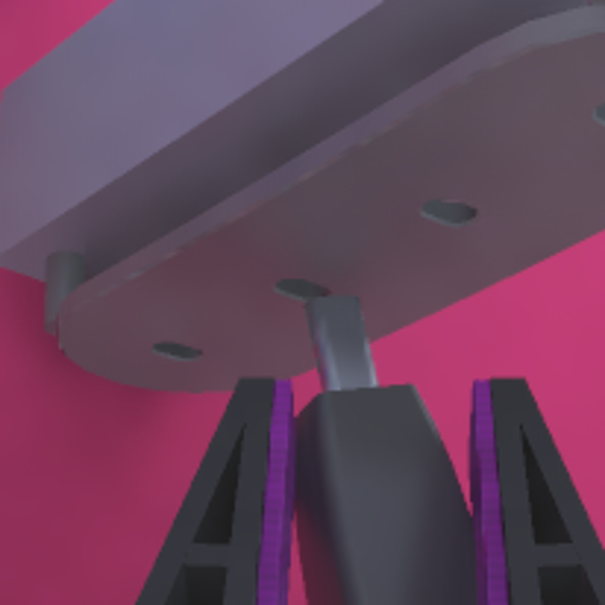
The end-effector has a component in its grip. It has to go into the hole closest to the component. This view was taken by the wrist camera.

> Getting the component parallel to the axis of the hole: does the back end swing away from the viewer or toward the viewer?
toward
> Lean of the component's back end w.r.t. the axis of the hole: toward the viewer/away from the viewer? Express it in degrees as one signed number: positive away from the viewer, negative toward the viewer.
3.6
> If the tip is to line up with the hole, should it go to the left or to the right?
left
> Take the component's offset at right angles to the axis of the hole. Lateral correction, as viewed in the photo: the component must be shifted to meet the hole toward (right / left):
Left
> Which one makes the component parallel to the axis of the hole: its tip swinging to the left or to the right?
right
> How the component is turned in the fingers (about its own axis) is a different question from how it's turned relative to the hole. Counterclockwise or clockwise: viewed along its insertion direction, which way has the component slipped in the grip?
It has slipped clockwise in the grip.
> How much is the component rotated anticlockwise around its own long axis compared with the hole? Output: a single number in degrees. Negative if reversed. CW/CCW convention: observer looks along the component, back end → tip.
25.8
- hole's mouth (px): (301, 290)
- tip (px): (331, 300)
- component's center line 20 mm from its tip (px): (368, 471)
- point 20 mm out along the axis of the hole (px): (313, 458)
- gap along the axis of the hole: 2.0 mm
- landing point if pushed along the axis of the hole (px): (330, 284)
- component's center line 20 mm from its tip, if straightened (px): (345, 471)
